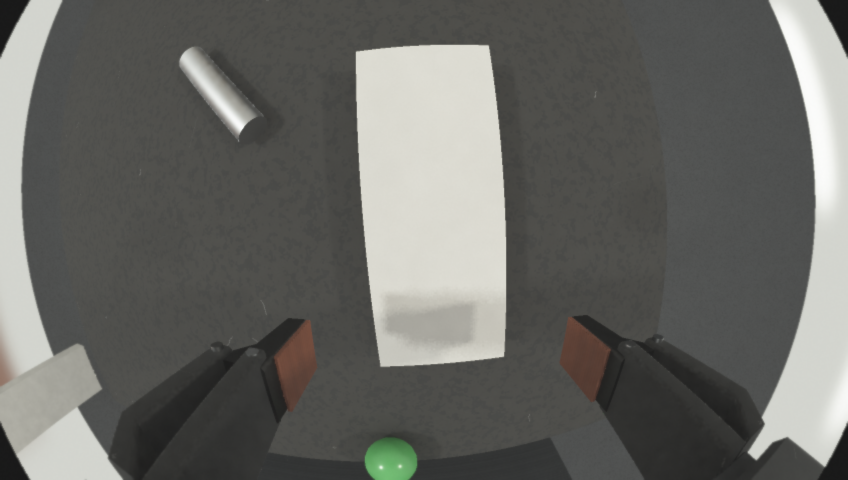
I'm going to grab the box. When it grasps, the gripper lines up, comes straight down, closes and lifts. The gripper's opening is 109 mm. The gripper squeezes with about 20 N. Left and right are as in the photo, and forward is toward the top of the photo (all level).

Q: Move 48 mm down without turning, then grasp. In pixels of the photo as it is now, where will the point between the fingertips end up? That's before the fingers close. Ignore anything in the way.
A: (436, 307)

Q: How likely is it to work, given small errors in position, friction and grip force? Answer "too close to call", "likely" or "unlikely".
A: too close to call
